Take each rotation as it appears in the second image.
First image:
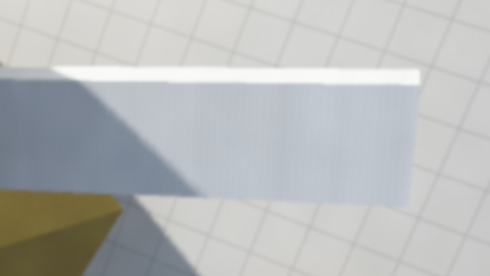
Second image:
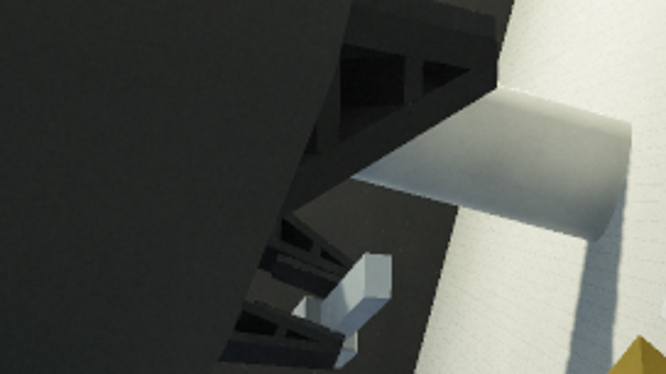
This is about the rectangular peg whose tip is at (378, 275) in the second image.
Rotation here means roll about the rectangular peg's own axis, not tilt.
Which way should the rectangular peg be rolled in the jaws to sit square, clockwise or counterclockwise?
Clockwise
